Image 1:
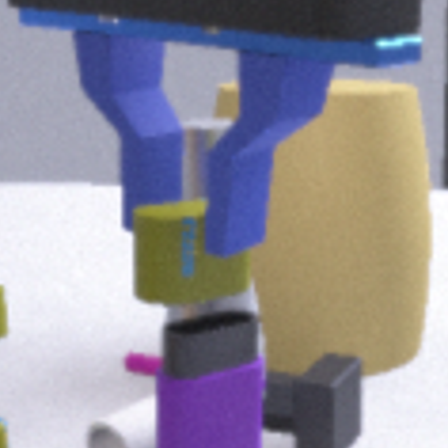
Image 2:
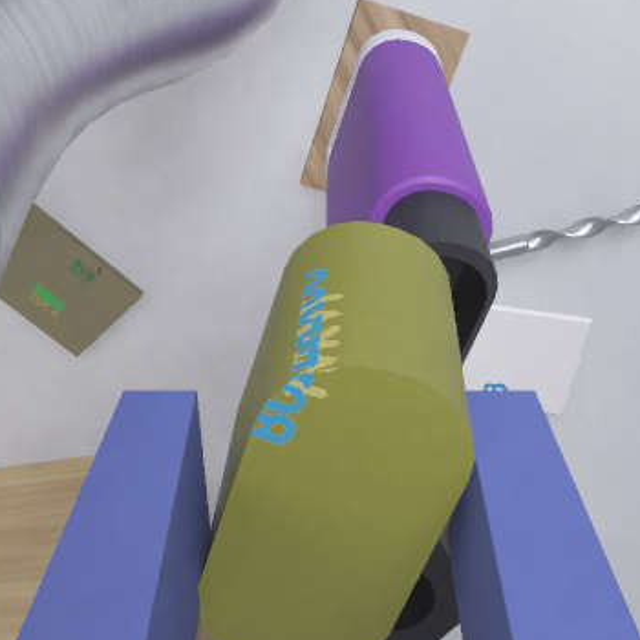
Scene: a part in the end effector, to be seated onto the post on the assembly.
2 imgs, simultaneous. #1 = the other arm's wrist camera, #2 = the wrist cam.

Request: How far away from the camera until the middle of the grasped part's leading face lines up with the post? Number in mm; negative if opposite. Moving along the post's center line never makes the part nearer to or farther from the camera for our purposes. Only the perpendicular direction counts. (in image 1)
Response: -7.6
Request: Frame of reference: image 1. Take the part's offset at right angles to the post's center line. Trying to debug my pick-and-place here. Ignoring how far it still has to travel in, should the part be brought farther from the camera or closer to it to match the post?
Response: Closer
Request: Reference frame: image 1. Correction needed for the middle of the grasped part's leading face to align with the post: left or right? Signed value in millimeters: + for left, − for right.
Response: -5.2
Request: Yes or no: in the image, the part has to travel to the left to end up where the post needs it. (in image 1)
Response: No
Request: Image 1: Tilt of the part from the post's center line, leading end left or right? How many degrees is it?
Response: 0.8° right
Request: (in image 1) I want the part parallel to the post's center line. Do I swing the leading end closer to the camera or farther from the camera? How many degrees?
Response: 3.3° farther
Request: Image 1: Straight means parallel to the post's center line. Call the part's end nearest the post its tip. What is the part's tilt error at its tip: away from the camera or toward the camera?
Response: The tip is off by 3.3° toward the camera.
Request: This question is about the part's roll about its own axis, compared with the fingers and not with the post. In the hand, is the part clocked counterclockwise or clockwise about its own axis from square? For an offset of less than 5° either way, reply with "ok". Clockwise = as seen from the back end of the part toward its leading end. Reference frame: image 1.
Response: Clockwise
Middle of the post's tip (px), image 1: (211, 322)
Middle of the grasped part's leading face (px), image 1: (192, 292)
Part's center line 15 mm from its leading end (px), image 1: (193, 239)
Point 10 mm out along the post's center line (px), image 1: (211, 287)
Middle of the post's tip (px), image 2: (414, 351)
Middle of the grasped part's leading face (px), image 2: (338, 362)
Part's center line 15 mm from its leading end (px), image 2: (331, 461)
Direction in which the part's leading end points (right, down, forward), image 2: [0.05, -0.45, 0.89]
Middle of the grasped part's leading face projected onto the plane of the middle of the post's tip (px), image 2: (337, 330)
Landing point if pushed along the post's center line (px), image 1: (192, 312)
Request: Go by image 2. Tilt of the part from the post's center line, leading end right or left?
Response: Right
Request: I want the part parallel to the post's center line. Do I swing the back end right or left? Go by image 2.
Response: Right
